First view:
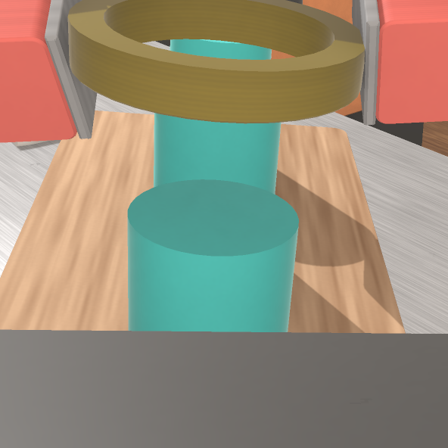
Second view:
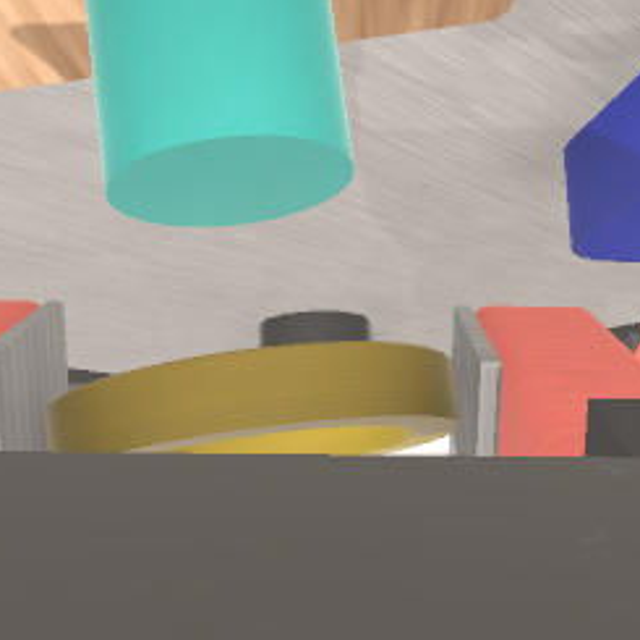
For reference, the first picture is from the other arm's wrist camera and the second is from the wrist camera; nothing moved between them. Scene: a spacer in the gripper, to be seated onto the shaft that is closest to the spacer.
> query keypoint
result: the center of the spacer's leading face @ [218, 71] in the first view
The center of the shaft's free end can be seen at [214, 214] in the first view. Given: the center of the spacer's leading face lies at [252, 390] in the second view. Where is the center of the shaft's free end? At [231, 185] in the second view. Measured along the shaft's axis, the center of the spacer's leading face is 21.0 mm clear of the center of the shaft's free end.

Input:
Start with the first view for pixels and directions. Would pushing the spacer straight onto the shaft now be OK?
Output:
Yes. It's lined up and straight, so push it straight on.
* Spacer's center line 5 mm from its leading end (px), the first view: [220, 34]
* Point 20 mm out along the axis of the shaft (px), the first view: [220, 81]
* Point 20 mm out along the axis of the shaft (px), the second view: [255, 381]
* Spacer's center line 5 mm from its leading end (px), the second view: [259, 441]
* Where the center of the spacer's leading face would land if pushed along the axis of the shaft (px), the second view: [226, 182]
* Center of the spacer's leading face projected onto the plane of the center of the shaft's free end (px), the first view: [212, 211]
